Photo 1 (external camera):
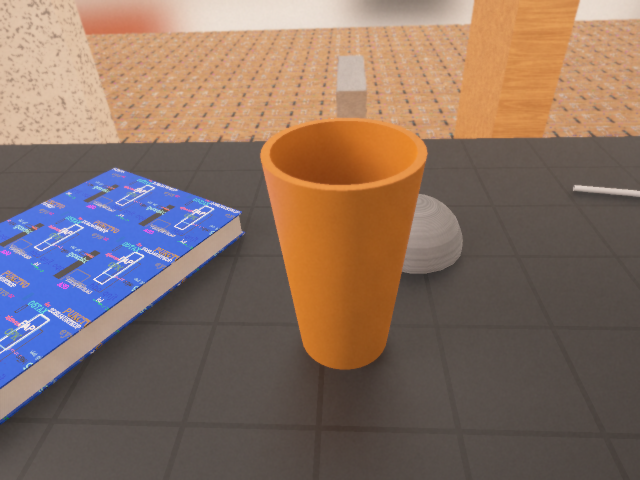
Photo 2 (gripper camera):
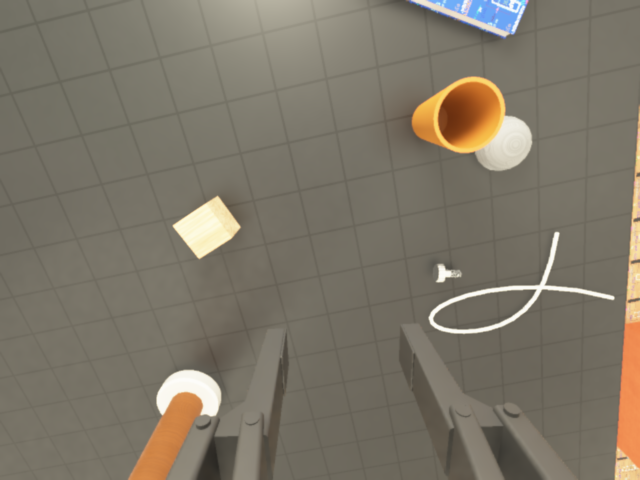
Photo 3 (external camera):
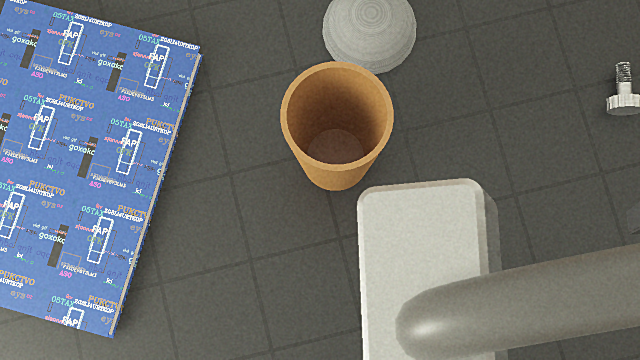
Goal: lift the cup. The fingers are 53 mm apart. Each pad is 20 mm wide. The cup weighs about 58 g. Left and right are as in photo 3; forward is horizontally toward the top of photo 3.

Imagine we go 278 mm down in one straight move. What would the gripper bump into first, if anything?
Nothing
